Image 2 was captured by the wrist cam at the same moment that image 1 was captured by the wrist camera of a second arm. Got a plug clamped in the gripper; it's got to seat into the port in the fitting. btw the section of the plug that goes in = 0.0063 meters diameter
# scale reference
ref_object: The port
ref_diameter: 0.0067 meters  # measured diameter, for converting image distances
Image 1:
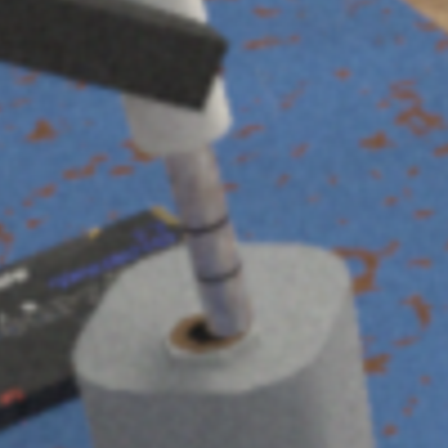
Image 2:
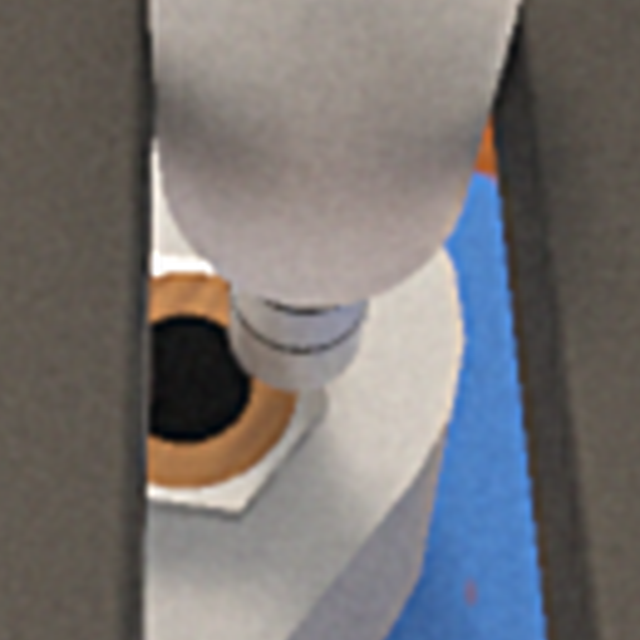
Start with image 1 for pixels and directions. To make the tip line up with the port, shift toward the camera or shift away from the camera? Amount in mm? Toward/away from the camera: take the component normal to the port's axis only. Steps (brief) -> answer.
Image 1: tip at [232, 326], port at [209, 331]
Image 2: tip at [295, 330], port at [185, 379]
Let g be the gap along the axis, d the offset away from image 1's camera, and s the offset to the right in image 1
s ≈ 3.1 mm
In image 1 it looks 0.0 mm out along the axis: 0.86 g + 0.51 d = 0.0
In image 2 it looks 5.4 mm across the axis (right is positive): -0.93 d + 0.36 s = 5.4
Solving: g = 2.7 mm, d = -4.6 mm
Answer: 4.6 mm away

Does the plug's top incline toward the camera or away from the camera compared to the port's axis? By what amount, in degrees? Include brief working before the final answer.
If it were straight, the plug would be seen about 59° from end-on
It's seen about 57° from end-on
Its top leans 59 - 57 = 2° toward the camera, so its tip points away from the camera
Answer: 2 degrees toward

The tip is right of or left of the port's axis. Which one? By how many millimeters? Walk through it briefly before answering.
Tip at [232, 326], port at [209, 331]
Gap along the axis ≈ 2.7 mm
Pushed straight in, it lands at [235, 344]
Its miss has a component of 23.3 px right
Scale that way ≈ 7.55 px/mm
Offset = 23.3 / 7.55 = 3.1 mm
Answer: 3.1 mm right

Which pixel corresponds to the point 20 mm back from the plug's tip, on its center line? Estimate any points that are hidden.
[199, 197]

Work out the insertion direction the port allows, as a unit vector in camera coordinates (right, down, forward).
[0.11, 0.88, 0.46]

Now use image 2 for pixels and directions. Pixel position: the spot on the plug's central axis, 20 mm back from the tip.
[307, 221]

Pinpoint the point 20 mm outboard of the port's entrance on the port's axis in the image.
[176, 243]

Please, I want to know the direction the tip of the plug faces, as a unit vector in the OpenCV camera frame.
[0.00, 0.27, 0.96]

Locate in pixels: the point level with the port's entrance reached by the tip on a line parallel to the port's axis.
[295, 347]

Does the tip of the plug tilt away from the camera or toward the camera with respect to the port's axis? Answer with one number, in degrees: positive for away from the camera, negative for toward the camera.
4
